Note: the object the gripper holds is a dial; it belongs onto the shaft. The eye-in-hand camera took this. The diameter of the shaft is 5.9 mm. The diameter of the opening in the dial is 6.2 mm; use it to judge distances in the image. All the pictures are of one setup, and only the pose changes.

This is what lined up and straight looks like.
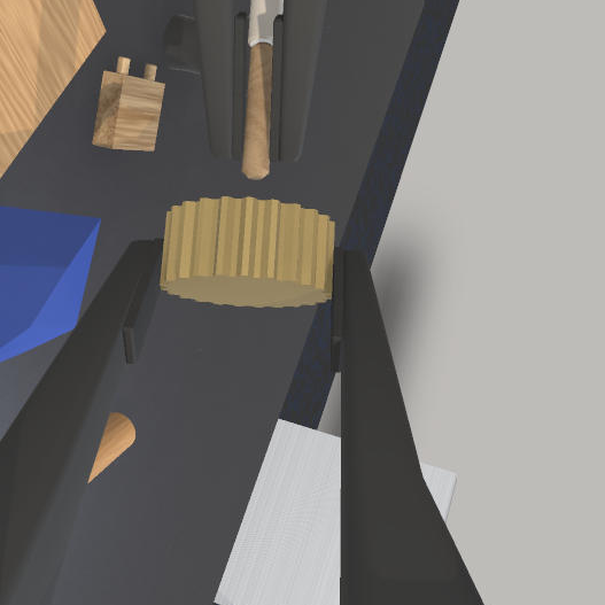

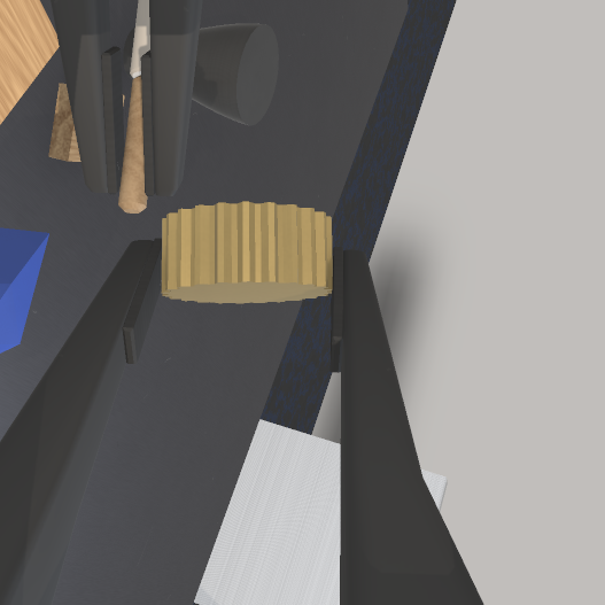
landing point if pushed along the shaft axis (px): (248, 213)
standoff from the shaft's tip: 2 mm
